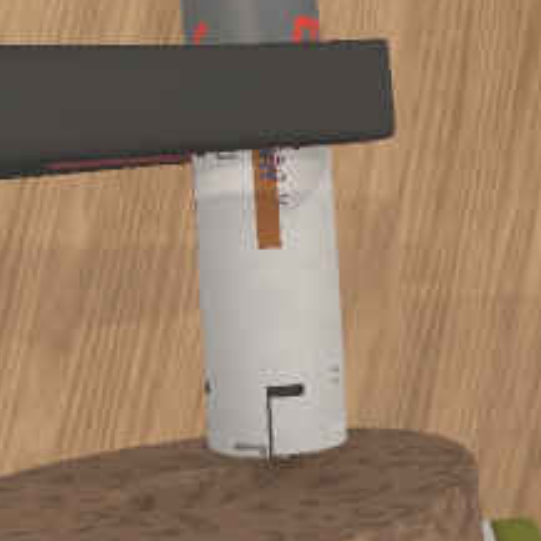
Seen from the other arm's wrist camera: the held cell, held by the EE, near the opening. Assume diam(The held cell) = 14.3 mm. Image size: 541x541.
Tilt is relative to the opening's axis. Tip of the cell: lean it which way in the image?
Right
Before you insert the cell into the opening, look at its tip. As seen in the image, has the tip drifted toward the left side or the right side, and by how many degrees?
The left side, 4.1 degrees
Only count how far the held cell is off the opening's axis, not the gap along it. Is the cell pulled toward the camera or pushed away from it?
pushed
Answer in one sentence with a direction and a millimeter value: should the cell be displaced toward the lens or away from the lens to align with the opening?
It should be displaced 2 mm toward the lens.
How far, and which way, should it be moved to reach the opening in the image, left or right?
10 mm left
